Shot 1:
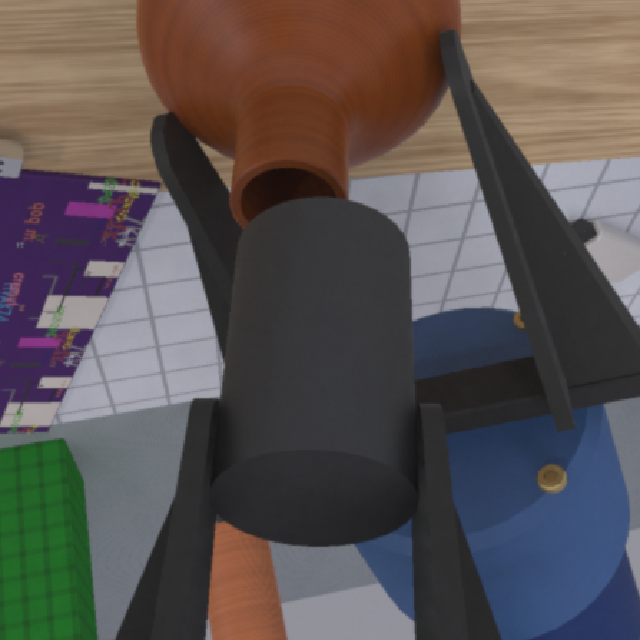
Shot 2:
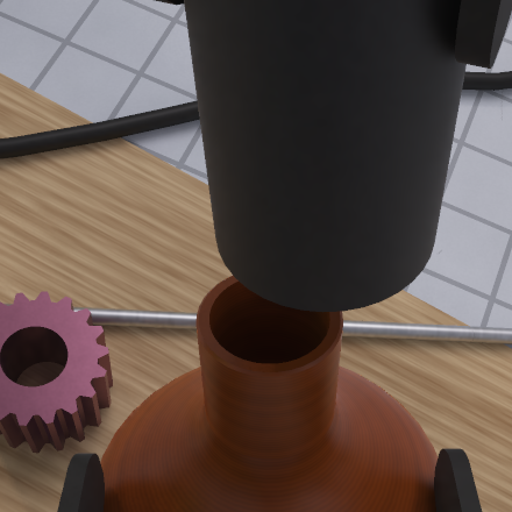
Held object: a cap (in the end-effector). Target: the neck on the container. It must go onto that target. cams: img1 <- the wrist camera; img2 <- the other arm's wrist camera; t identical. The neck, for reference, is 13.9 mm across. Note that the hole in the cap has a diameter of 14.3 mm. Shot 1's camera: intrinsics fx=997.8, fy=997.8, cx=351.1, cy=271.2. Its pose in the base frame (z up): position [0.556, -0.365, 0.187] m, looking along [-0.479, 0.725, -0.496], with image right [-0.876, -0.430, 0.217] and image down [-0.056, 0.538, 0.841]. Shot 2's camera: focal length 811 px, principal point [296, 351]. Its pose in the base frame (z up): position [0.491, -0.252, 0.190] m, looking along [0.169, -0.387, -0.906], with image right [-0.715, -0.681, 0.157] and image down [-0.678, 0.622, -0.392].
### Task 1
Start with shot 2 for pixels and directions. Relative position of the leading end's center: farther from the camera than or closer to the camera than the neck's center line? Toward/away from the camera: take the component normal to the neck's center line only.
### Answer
farther
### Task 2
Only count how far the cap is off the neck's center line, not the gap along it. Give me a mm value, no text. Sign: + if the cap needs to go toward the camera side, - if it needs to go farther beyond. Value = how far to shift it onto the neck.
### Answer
1
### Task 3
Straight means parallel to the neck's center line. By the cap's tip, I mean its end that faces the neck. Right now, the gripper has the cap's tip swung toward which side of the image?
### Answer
Right
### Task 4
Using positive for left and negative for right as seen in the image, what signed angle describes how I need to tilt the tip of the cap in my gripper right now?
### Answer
2°
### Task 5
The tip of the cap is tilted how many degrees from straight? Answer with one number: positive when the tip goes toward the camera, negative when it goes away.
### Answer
-4°
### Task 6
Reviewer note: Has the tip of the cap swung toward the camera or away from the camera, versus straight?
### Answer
The tip has swung 4° away from the camera.
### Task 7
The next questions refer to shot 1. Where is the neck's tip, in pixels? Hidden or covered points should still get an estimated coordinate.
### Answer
[289, 204]
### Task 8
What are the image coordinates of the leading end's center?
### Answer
[323, 255]
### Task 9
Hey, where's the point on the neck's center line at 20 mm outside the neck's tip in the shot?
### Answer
[280, 335]
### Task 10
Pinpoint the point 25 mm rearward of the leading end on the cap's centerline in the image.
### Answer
[315, 461]
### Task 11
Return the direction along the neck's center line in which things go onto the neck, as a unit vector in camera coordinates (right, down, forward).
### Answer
[0.00, -0.72, 0.70]
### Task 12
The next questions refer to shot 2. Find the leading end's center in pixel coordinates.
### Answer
[325, 229]
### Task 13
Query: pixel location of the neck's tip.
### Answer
[269, 317]
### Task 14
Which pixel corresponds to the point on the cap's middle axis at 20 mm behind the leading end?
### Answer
[329, 11]
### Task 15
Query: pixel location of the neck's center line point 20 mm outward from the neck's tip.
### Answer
[268, 137]
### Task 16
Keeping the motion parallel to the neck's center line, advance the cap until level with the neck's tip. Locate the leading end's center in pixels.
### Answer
[319, 312]
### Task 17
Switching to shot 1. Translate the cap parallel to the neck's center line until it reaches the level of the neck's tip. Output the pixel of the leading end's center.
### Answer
[325, 191]
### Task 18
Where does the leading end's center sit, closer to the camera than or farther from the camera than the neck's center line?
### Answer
closer
